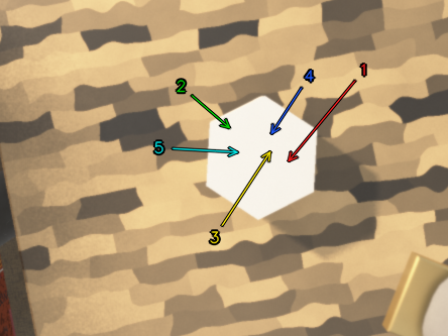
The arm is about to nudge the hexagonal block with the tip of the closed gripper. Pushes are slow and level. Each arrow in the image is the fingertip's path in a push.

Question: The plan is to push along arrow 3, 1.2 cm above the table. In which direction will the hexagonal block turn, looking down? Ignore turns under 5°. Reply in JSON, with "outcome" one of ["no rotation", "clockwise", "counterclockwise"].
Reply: {"outcome": "counterclockwise"}
